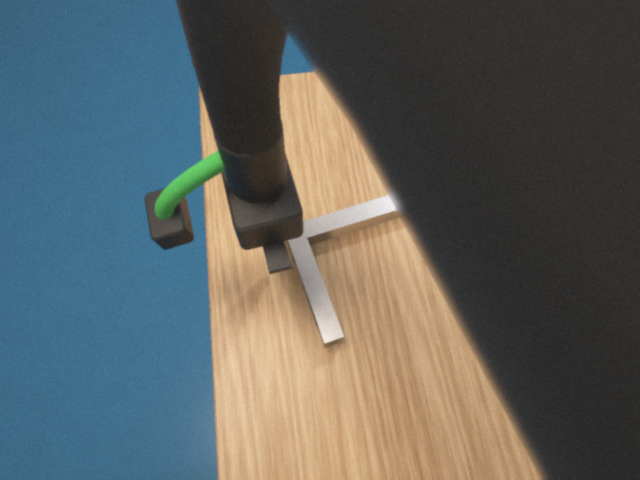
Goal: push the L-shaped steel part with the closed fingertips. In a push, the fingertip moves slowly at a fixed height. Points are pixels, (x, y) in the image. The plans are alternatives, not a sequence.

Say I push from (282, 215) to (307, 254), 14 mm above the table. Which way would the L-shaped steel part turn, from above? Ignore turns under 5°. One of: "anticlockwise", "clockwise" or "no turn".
anticlockwise

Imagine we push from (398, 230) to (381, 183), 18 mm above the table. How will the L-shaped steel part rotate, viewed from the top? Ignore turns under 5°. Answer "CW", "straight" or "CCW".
CCW

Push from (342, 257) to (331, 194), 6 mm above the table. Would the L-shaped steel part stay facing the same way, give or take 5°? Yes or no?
Yes

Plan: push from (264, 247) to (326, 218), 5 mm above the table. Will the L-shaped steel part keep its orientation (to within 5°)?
No

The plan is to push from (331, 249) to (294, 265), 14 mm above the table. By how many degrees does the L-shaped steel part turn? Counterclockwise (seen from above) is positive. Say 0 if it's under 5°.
0

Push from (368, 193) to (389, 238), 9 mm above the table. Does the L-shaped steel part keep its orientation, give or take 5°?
No

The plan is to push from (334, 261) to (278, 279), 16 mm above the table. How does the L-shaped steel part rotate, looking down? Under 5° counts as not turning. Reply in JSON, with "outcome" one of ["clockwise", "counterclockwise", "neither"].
{"outcome": "clockwise"}

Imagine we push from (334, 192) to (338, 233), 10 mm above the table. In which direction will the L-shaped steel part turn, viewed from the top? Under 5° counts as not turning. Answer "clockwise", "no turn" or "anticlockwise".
no turn

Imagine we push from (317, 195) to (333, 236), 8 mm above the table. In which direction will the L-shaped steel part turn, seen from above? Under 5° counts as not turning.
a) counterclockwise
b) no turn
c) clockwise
b

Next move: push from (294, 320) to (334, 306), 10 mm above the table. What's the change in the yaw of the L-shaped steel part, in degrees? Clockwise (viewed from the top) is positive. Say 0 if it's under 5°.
-12

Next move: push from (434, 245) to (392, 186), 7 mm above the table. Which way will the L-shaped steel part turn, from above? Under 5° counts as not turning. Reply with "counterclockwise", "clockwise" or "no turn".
counterclockwise

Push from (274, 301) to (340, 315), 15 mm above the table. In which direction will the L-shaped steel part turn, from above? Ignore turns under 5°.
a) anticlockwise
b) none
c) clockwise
a

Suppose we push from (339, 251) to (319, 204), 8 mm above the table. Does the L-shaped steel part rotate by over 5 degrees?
No

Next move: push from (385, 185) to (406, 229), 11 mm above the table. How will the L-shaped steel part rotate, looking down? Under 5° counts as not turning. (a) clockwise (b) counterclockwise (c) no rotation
a

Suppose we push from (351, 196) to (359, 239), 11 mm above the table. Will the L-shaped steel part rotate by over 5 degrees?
Yes.

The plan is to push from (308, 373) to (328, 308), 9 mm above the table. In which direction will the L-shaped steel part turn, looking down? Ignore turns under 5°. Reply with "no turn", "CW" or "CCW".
CCW
